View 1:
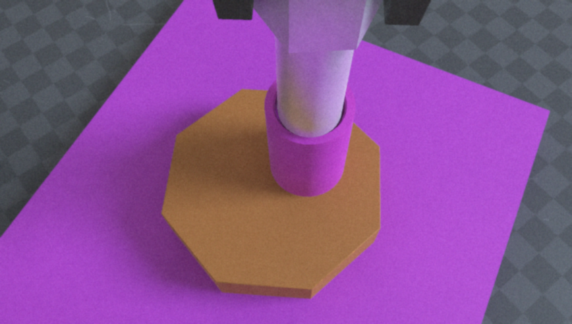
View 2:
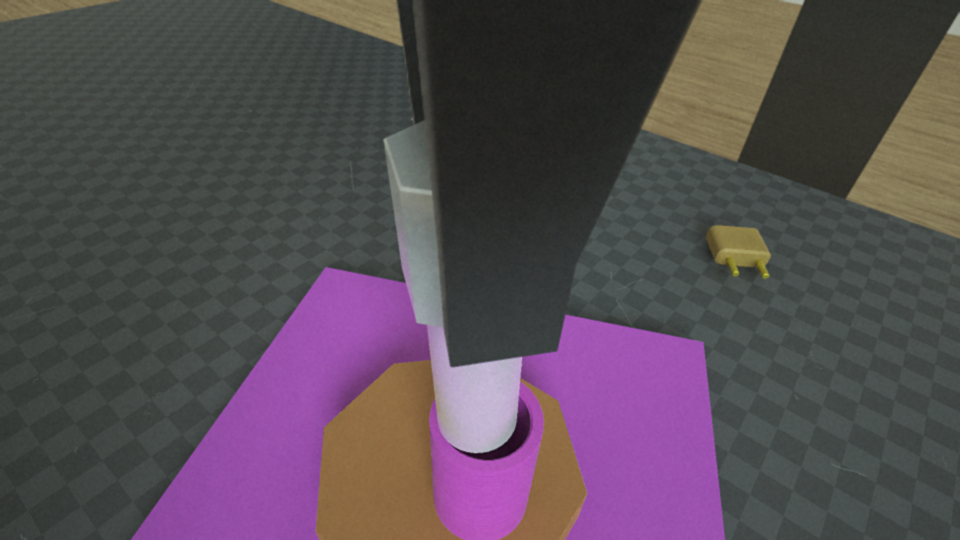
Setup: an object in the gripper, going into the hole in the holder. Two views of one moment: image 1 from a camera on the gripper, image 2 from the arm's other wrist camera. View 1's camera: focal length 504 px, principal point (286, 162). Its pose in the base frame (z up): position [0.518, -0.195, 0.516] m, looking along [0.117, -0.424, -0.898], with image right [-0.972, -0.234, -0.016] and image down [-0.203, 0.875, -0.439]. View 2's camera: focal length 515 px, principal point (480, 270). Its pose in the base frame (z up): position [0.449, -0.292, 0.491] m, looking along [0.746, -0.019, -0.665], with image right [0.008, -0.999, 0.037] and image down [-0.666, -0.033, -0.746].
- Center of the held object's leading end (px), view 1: (309, 108)
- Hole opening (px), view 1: (309, 104)
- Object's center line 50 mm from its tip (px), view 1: (316, 22)
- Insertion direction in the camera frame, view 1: [0.02, 0.44, 0.90]
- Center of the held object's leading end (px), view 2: (477, 415)
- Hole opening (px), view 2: (486, 417)
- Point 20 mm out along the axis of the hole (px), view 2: (490, 377)
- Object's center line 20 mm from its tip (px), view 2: (476, 376)
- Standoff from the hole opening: 1.6 mm
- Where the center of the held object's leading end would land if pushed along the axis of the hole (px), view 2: (476, 418)
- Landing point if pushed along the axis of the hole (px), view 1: (309, 111)
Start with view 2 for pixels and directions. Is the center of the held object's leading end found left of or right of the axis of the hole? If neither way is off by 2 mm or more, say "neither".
Left
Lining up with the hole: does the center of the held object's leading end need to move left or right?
Right
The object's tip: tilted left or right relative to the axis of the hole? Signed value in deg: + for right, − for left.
+2.2
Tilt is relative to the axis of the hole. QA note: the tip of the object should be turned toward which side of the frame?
Left
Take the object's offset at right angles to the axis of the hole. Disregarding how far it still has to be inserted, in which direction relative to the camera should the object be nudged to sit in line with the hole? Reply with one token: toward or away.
away
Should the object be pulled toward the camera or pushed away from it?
pushed
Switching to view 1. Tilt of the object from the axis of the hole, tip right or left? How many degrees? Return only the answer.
Left, 0.9°
